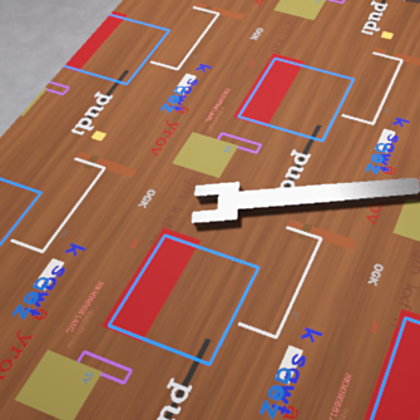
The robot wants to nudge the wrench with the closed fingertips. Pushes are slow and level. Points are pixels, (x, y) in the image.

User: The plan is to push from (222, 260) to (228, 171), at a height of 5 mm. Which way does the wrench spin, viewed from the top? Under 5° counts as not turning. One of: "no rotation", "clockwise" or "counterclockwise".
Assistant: clockwise

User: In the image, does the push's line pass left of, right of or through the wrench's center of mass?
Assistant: Left of it

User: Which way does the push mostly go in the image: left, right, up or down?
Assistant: up
